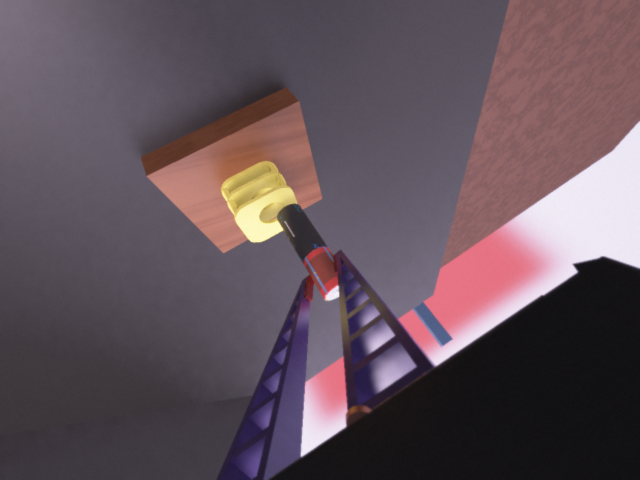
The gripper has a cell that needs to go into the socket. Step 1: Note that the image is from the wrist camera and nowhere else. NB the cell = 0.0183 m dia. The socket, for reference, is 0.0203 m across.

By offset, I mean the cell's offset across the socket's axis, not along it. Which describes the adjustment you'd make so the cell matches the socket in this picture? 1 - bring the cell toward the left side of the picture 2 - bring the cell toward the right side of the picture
1

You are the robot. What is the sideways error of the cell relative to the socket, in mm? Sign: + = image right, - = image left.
+9 mm

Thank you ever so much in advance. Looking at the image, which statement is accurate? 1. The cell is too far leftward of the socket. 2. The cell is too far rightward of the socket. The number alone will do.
2
